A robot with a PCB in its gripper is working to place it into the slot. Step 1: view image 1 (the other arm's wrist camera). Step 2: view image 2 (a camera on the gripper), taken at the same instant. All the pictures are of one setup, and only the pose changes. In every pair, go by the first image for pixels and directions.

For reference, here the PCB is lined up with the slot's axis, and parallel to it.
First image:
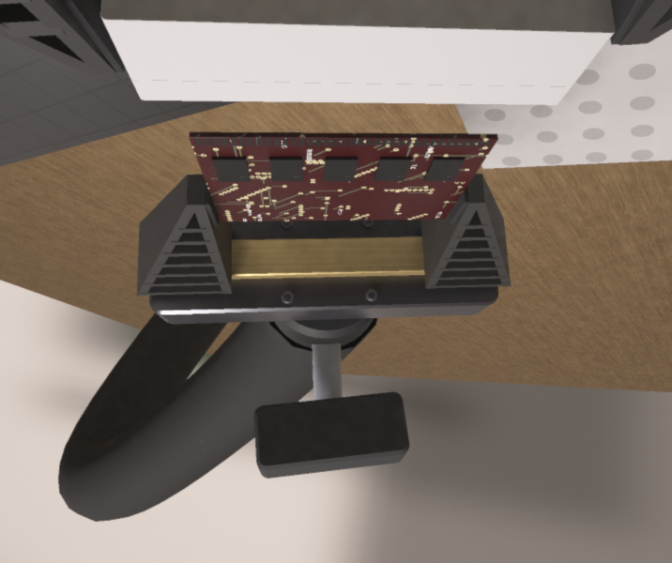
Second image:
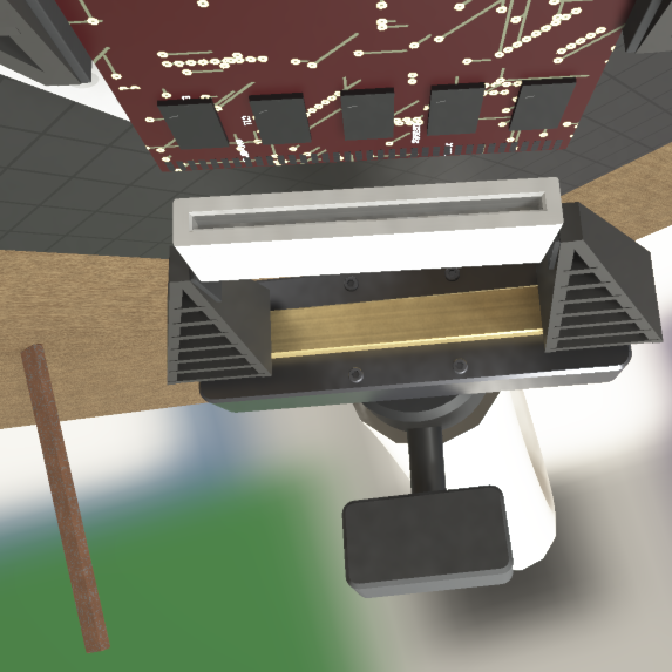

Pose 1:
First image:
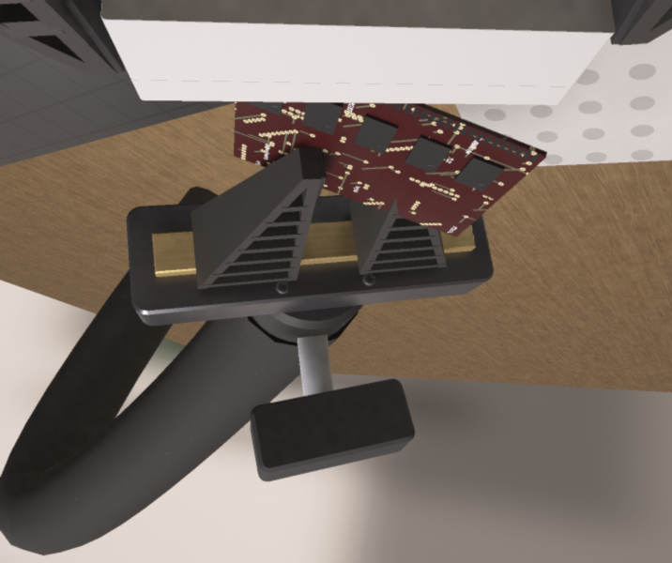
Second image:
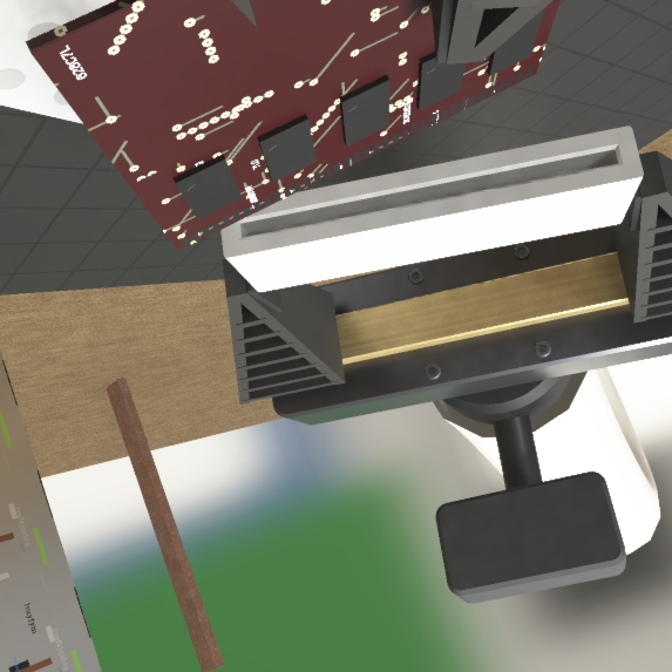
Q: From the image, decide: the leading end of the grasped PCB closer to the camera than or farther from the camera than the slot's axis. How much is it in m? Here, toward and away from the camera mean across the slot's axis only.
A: Farther, 0.0061 m

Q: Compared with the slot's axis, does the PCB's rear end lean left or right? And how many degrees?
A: Left, 6°

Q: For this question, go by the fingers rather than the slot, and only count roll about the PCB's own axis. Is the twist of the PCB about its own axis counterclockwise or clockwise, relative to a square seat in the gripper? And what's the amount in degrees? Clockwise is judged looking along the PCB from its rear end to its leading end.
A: Counterclockwise, 25°

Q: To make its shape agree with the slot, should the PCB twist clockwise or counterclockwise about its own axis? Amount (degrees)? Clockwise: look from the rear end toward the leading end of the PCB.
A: Clockwise, 19°

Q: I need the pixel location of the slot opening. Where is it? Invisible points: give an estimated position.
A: (357, 77)

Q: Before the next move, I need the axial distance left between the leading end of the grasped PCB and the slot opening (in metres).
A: 0.0131 m

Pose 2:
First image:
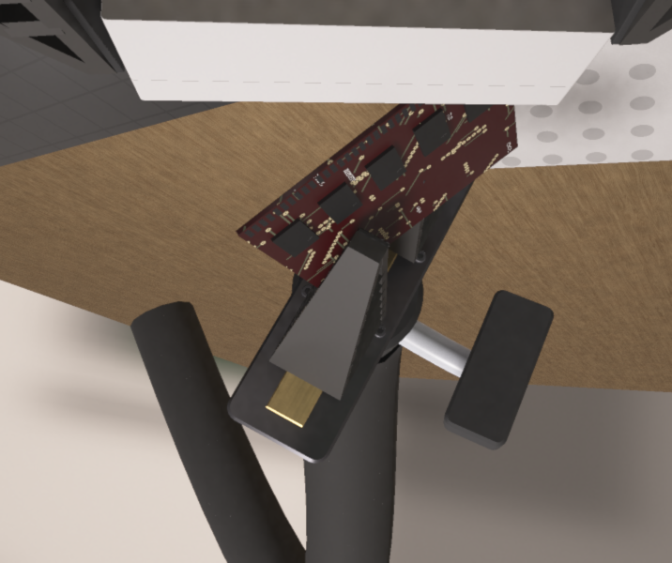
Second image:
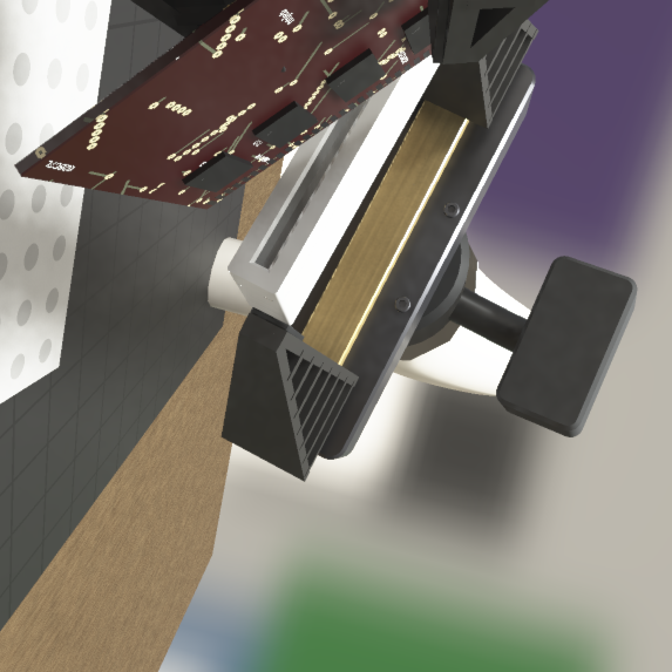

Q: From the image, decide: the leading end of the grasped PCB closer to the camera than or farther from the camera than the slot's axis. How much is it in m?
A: Closer, 0.0041 m

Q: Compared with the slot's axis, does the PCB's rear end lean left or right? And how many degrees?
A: Right, 21°

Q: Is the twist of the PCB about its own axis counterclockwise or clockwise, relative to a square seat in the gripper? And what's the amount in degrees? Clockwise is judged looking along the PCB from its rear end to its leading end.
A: Counterclockwise, 29°

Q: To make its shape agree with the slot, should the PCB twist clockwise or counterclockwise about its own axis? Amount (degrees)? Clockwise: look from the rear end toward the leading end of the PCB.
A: Counterclockwise, 32°

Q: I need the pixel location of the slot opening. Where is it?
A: (357, 77)

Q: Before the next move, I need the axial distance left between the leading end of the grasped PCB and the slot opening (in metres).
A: 0.0131 m
